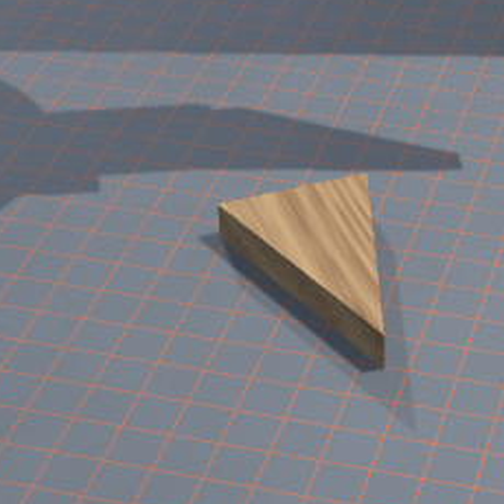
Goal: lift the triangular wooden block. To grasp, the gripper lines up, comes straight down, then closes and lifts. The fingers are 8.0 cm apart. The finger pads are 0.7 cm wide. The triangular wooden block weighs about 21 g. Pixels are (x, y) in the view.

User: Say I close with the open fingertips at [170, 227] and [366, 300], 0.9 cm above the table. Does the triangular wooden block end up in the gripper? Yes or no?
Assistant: No
